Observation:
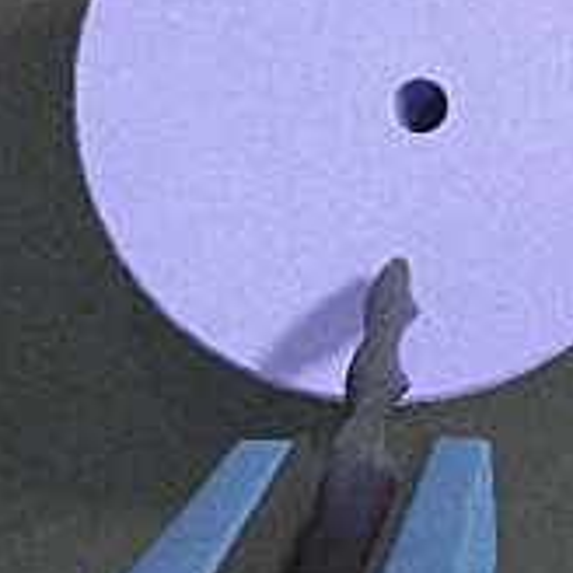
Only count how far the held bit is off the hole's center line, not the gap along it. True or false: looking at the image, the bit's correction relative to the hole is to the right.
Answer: True

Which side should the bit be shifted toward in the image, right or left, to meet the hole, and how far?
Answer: Right, 1.5 mm

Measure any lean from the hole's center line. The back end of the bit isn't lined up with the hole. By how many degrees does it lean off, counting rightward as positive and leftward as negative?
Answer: +6.5°

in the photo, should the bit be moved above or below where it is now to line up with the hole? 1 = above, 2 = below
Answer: 1

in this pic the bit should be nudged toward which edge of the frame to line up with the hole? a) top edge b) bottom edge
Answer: a

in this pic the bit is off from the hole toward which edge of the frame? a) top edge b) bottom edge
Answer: b

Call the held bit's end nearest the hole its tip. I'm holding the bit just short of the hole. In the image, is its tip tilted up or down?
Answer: Up

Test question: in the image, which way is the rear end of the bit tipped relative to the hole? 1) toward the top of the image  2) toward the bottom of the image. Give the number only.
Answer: 2
